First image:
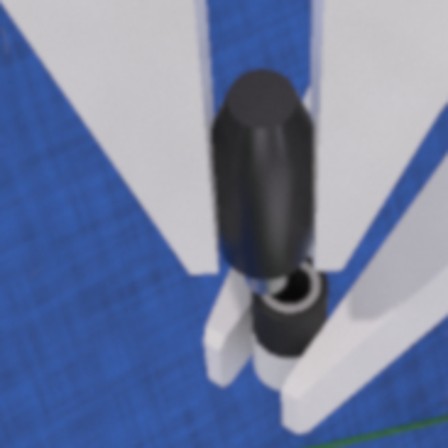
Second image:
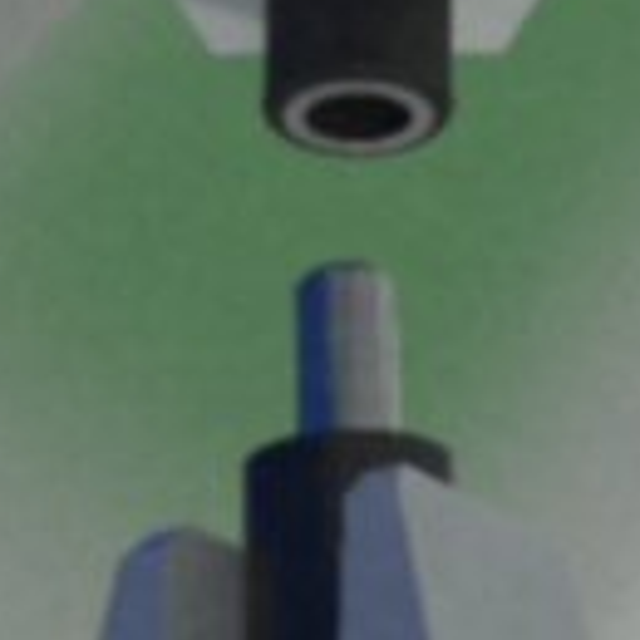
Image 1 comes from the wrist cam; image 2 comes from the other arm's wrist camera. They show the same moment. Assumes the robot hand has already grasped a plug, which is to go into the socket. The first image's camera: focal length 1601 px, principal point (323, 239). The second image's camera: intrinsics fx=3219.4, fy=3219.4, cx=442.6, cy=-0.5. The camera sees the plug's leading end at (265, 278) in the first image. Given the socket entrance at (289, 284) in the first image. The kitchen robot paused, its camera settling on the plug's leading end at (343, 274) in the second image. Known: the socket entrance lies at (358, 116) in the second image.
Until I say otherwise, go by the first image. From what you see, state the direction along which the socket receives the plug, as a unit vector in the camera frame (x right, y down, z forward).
[-0.02, 0.49, 0.87]

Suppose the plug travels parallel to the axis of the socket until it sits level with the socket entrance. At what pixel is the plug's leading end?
(266, 304)

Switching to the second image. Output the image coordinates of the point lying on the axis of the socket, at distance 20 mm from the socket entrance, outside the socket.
(359, 460)

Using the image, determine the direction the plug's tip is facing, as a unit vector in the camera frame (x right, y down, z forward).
[-0.04, -0.88, 0.47]

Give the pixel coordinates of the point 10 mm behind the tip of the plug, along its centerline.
(348, 447)

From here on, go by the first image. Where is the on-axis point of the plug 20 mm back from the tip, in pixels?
(264, 203)

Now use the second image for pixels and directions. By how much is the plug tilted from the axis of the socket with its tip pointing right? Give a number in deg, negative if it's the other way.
-1

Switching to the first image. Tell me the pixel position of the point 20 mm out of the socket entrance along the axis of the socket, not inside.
(289, 209)

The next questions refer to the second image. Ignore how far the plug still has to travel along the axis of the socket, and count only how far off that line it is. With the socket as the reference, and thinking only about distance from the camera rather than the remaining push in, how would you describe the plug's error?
Further from the camera than the target

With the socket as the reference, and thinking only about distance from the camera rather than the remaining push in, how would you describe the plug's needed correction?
Closer to the camera

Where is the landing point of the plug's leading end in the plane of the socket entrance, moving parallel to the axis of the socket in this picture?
(343, 151)
